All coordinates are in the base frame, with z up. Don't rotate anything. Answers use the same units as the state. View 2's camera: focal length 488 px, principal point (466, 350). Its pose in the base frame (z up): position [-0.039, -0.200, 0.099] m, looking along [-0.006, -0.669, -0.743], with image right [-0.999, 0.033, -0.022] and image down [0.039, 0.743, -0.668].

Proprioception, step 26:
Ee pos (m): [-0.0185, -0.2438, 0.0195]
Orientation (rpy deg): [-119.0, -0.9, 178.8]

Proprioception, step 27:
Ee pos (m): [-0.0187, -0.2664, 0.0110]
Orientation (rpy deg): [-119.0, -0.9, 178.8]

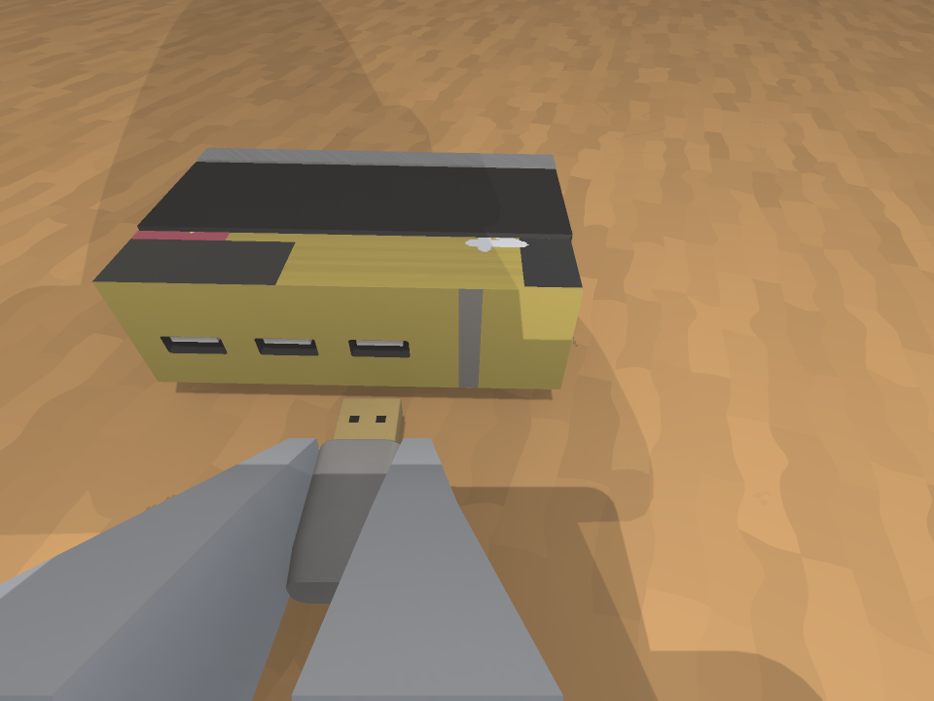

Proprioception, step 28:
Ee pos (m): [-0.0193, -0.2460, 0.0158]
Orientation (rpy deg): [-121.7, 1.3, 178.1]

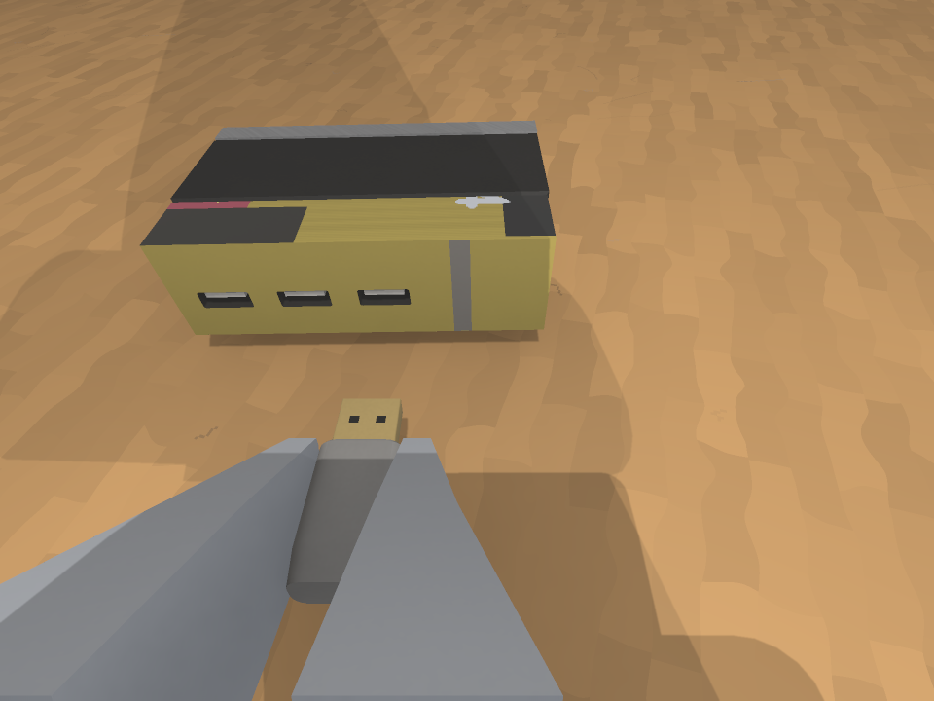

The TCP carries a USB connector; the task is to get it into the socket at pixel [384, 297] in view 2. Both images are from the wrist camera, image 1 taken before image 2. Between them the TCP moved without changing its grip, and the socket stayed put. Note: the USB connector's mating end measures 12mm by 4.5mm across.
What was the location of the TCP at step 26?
[-0.0185, -0.2438, 0.0195]

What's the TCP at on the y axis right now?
-0.2460 m

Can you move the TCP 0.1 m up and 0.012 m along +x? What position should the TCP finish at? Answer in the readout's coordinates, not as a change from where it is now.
[-0.0073, -0.2460, 0.1158]

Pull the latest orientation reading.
[-121.7, 1.3, 178.1]
